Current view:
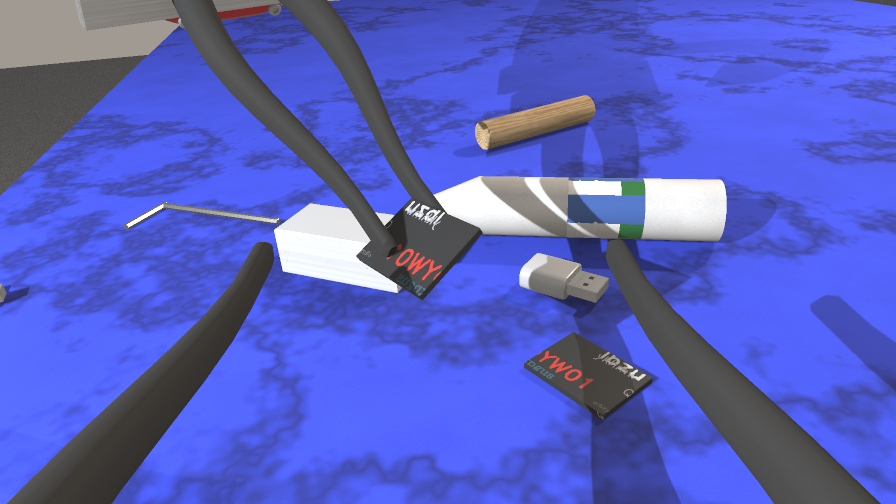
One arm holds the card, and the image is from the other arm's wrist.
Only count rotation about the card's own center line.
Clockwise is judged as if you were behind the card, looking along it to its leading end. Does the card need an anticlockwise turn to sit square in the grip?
yes
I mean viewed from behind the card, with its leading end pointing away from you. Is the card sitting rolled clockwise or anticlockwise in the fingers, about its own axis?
clockwise
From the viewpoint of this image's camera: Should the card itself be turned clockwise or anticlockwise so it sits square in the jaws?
clockwise
